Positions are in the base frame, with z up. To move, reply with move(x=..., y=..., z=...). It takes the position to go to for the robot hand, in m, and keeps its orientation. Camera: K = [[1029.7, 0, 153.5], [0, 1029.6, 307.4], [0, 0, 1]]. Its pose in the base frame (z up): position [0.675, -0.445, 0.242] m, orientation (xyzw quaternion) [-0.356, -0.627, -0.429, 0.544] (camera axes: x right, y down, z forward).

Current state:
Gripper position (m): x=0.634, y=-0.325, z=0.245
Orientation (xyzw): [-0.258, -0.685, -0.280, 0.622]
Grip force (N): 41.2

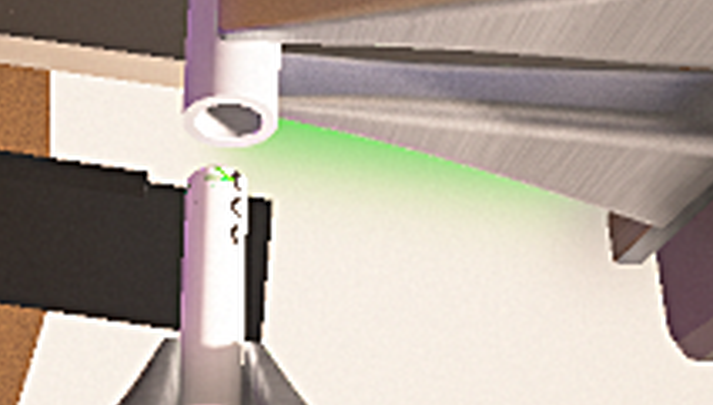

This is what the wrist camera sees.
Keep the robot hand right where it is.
move(x=0.634, y=-0.325, z=0.245)
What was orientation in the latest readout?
[-0.258, -0.685, -0.280, 0.622]
